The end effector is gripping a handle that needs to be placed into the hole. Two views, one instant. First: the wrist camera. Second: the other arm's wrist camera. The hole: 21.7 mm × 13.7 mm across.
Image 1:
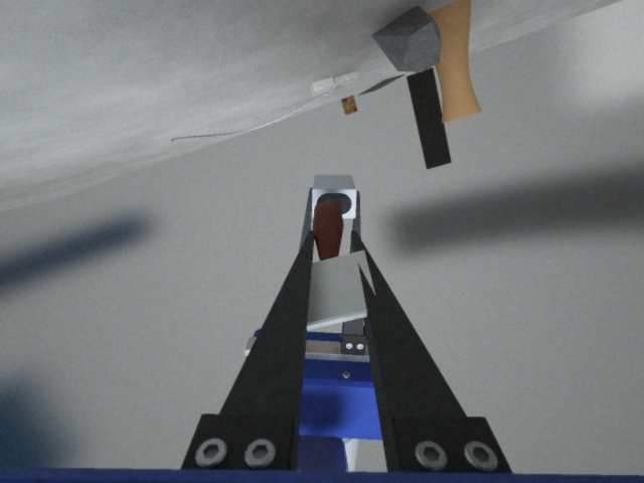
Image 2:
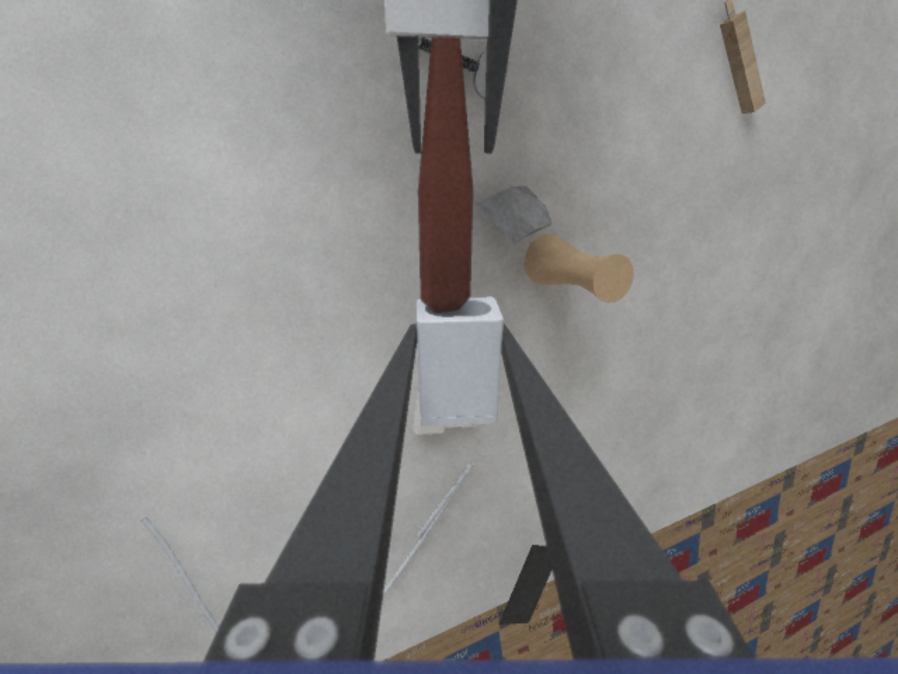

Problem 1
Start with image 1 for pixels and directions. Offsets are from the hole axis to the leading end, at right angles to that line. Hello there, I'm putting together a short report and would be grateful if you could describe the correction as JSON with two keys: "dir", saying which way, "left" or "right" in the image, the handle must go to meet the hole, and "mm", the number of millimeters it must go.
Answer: {"dir": "right", "mm": 4}

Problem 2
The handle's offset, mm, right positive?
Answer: -4 mm

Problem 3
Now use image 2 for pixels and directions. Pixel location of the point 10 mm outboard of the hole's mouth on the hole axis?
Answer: (458, 278)

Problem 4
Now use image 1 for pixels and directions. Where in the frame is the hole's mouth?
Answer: (334, 204)

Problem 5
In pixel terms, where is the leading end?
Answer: (327, 205)

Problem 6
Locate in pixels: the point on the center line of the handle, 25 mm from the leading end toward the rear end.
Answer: (327, 219)

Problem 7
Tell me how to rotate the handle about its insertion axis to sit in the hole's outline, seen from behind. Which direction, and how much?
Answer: Clockwise, 16 degrees

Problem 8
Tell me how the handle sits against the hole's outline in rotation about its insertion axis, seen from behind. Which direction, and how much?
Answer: Counterclockwise, 16 degrees

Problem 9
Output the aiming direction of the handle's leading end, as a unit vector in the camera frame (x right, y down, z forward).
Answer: [0.01, -0.41, 0.91]

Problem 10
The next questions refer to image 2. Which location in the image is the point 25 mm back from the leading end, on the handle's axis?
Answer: (445, 231)

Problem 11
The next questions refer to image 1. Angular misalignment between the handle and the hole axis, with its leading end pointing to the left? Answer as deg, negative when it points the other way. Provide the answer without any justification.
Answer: 0

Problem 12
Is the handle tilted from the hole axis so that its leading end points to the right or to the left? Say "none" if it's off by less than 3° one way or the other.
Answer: none

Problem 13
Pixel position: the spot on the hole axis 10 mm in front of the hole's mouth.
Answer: (334, 209)

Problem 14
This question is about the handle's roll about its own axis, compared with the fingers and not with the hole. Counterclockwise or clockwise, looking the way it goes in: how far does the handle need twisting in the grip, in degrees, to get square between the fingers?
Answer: clockwise, 16 degrees

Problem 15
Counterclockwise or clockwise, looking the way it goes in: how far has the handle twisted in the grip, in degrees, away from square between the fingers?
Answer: counterclockwise, 16 degrees

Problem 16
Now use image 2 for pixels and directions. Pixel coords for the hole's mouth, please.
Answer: (458, 308)

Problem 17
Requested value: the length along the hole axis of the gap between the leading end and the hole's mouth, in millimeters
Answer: 0 mm

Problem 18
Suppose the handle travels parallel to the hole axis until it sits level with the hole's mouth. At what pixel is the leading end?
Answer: (445, 309)

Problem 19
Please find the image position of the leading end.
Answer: (445, 308)

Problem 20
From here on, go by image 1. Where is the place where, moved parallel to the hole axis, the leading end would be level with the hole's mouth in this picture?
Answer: (327, 205)

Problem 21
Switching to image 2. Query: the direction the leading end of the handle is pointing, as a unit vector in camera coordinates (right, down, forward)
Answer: [0.00, 0.89, 0.45]
